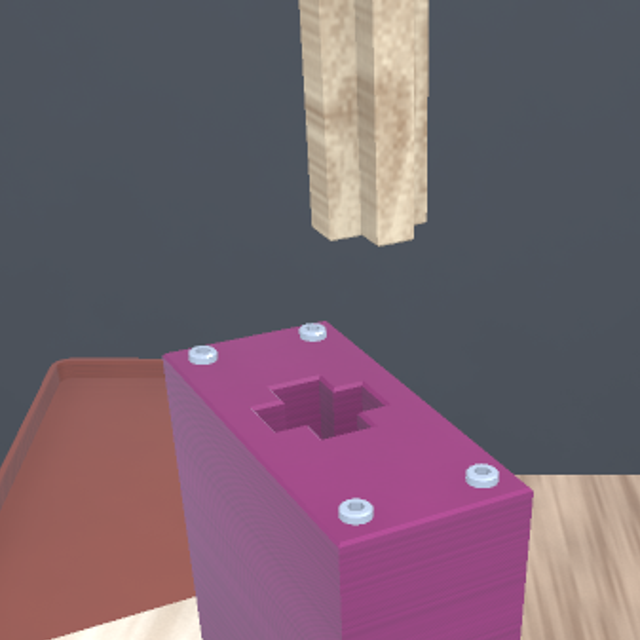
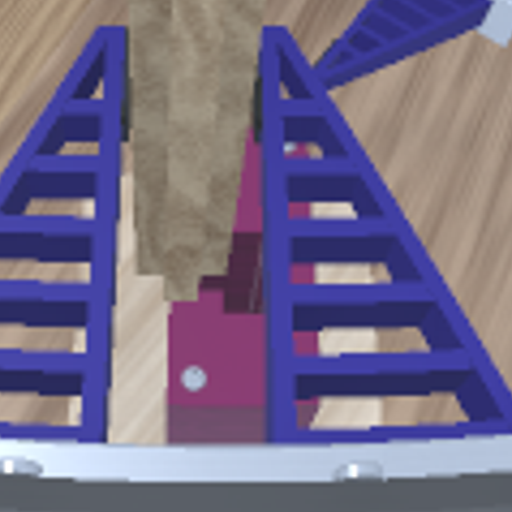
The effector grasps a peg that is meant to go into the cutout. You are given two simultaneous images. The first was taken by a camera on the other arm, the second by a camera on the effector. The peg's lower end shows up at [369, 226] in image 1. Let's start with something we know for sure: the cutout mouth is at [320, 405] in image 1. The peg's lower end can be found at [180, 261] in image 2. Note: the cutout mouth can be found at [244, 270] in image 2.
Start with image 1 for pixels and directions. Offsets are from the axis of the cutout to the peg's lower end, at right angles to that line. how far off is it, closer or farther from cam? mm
farther, 13.9 mm

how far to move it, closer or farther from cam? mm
closer, 13.9 mm

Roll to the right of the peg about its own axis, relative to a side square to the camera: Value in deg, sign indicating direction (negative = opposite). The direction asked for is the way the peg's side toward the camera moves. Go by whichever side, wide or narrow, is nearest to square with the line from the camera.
27

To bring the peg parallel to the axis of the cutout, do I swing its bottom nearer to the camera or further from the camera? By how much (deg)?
1 deg nearer

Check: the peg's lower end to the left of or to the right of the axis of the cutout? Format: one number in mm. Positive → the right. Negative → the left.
8.7

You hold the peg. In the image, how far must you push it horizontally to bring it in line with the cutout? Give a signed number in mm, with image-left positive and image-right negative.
+8.7 mm
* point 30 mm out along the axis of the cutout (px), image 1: [311, 214]
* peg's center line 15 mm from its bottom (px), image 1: [367, 124]
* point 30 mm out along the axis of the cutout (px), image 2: [254, 207]
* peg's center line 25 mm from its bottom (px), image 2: [184, 199]
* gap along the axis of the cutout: 23.8 mm
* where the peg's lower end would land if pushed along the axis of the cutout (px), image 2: [179, 307]
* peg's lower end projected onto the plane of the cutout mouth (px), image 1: [372, 367]

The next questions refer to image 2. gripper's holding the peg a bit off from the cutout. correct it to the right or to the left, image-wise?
to the right

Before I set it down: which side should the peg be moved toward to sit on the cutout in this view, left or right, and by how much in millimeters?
Right, 13.1 millimeters
